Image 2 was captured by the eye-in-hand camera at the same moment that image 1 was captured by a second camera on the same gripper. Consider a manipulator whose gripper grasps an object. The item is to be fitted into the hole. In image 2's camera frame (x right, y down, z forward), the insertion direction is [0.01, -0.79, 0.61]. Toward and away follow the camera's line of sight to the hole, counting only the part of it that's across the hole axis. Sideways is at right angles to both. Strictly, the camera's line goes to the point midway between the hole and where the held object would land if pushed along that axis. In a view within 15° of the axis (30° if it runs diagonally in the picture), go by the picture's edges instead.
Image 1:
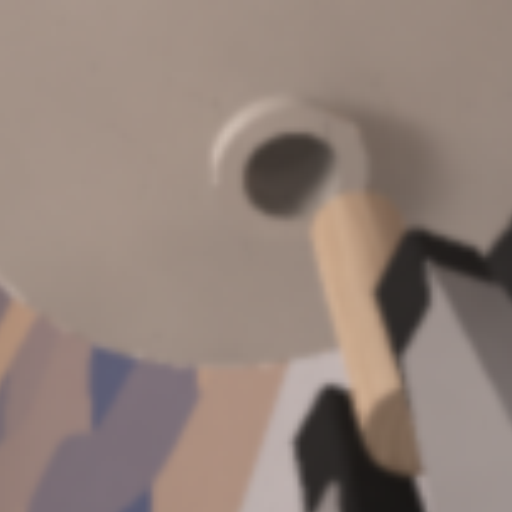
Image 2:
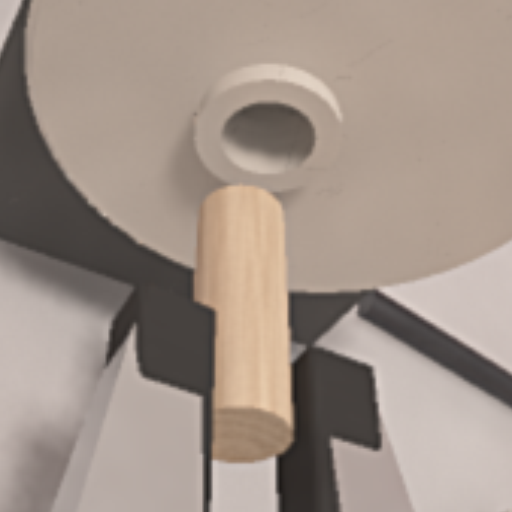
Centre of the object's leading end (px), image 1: (358, 231)
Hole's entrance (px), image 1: (291, 176)
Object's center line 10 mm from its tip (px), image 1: (372, 276)
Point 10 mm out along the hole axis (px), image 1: (305, 216)
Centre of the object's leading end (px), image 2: (240, 217)
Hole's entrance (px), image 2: (268, 139)
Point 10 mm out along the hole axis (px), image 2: (269, 185)
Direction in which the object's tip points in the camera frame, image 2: [0.00, -0.76, 0.65]
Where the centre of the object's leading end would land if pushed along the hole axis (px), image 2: (241, 173)
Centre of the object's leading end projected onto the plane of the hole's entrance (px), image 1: (342, 192)
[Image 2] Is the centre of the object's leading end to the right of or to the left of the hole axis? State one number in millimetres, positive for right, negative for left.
-4.0
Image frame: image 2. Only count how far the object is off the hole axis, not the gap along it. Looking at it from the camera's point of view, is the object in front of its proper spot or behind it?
behind
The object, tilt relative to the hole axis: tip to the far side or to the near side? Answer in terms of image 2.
Far side
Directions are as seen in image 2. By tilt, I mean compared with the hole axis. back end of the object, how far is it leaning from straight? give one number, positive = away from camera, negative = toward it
-3°
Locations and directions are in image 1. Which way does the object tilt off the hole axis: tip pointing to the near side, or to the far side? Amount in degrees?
Far side, 1°
